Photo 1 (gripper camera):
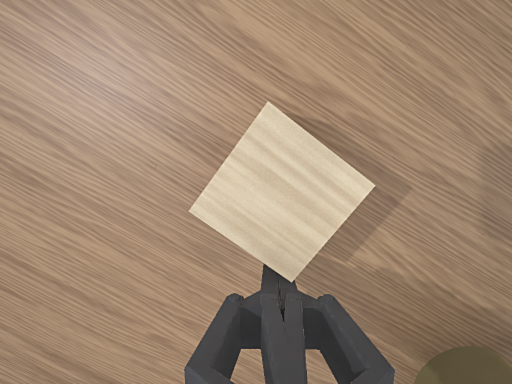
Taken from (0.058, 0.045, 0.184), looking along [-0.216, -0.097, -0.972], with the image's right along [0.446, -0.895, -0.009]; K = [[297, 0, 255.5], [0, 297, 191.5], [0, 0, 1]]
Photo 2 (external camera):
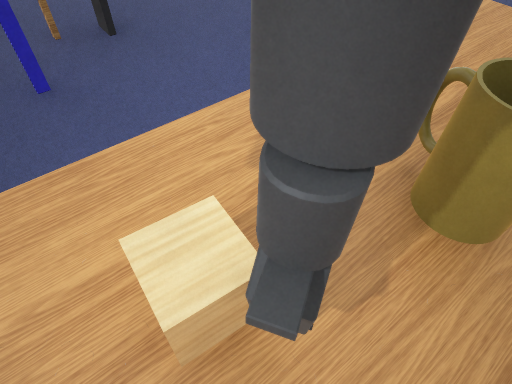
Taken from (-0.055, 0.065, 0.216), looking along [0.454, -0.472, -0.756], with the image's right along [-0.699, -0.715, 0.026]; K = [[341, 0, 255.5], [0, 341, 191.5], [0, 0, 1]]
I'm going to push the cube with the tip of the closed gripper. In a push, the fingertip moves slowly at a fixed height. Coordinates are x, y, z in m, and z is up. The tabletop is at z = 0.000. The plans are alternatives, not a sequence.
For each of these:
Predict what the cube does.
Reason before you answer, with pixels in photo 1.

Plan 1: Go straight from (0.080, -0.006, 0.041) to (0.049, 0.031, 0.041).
Center of mass: (276, 184)
Path: (376, 125) to (275, 149)
Looking along the push, its line passes 0.019 m right of the center of mass.
Pushing on the right turns it counterclockwise.
Answer: It slides, and turns counterclockwise by about 30° (seen from above).

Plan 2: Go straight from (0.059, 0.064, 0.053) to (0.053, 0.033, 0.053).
Center of mass: (276, 184)
Path: (217, 96) to (277, 142)
Looking along the push, its line passes 0.018 m left of the center of mass.
Pushing on the left turns it clockwise.
Answer: It slides, and turns clockwise by about 20° (seen from above).
